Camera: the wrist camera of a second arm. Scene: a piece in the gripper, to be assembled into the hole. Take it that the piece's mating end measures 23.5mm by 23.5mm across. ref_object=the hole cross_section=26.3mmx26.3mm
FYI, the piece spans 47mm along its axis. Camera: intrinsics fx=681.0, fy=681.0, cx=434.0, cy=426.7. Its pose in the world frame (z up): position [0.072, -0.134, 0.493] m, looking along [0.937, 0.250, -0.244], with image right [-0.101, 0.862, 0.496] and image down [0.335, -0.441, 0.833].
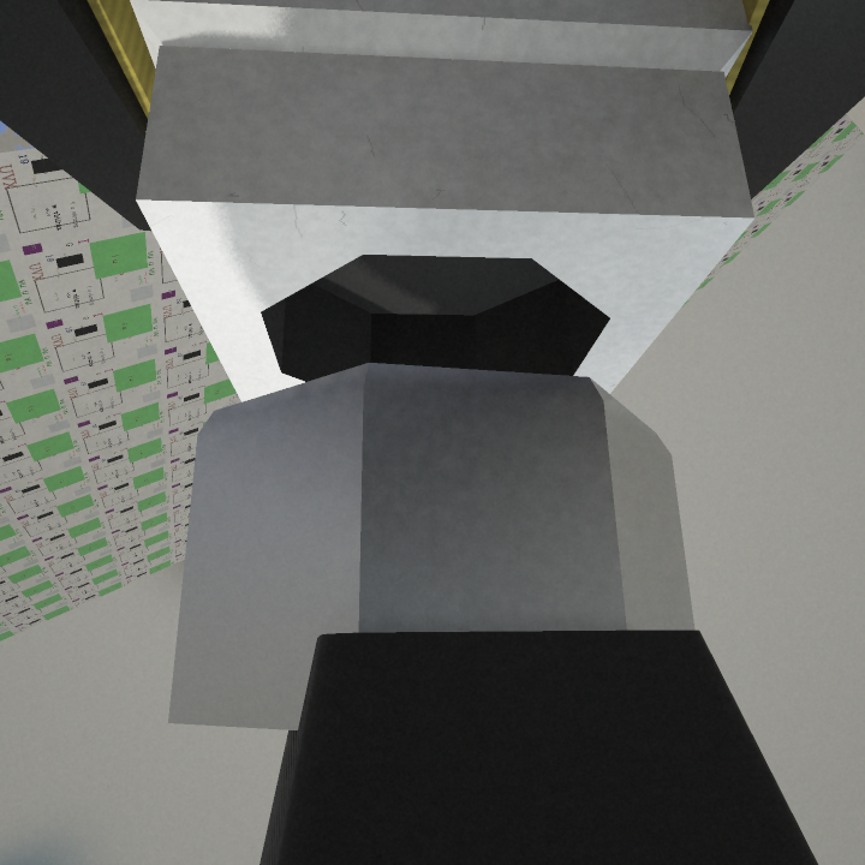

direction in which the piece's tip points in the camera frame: [-0.01, -0.95, 0.32]
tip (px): [431, 449]
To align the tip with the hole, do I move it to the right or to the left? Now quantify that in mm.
0 mm
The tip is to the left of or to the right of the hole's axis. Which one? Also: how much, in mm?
0 mm
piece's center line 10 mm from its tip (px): [433, 636]
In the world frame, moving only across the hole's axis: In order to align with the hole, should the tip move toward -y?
no
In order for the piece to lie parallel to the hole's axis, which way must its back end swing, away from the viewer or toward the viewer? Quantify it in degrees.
1° toward
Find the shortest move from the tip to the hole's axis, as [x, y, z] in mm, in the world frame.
[14.2, 1.6, 0.9]
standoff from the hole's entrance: 13 mm
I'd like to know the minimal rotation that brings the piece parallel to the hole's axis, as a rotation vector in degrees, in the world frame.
[0, -1, 0]
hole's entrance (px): [433, 347]
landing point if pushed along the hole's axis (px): [427, 246]
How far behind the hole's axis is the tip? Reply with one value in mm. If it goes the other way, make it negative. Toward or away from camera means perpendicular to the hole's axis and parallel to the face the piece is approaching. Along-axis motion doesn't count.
-14
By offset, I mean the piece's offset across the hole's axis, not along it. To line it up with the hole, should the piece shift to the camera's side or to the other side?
the other side
